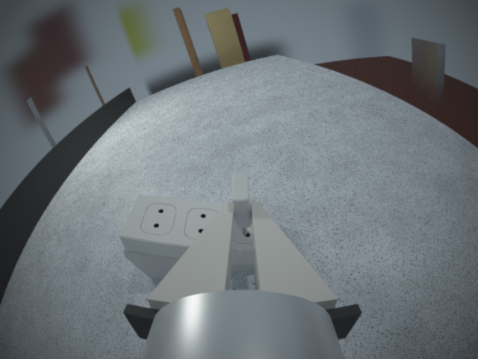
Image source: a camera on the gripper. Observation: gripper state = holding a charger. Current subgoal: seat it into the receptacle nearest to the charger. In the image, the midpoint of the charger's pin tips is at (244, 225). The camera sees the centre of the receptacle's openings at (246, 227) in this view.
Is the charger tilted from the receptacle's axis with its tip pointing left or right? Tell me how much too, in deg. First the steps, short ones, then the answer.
Tip at (244, 225)
50 mm back along its center line: (240, 186)
If it were straight, that would be at (254, 186)
The difference has a component of 13.7 px left
At about 1.24 px/mm, that's 13.7 / 1.24 = 11.0 mm
Its rear end leans asin(11.0 / 50) = 13° that way, so its tip points right
=> Right, 13°

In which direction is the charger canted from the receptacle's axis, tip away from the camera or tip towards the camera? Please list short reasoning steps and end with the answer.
Tip at (244, 225)
50 mm back along its center line: (240, 186)
If it were straight, that would be at (254, 186)
The difference has a component of 1.9 px towards the camera
At about 0.79 px/mm, that's 1.9 / 0.79 = 2.4 mm
Its rear end leans asin(2.4 / 50) = 3° that way, so its tip points away from the camera
=> Away

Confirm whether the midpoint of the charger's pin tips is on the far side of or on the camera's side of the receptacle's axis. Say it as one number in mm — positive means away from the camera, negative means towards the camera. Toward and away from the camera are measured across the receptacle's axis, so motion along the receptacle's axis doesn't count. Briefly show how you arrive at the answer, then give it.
Tip at (244, 225), receptacle at (246, 227)
Gap along the axis ≈ 2.5 mm
Pushed straight in, it lands at (244, 227)
Its miss has a component of 0.9 px towards the camera
Scale that way ≈ 0.78 px/mm
Offset = 0.9 / 0.78 = 1.2 mm
=> -1.2

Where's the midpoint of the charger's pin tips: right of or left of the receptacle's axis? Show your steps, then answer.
Tip at (244, 225), receptacle at (246, 227)
Gap along the axis ≈ 2.5 mm
Pushed straight in, it lands at (244, 227)
Its miss has a component of 2.2 px left
Scale that way ≈ 1.02 px/mm
Offset = 2.2 / 1.02 = 2.2 mm
=> Left
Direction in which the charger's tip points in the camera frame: [0.08, 0.78, 0.62]
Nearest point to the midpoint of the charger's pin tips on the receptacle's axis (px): (247, 225)
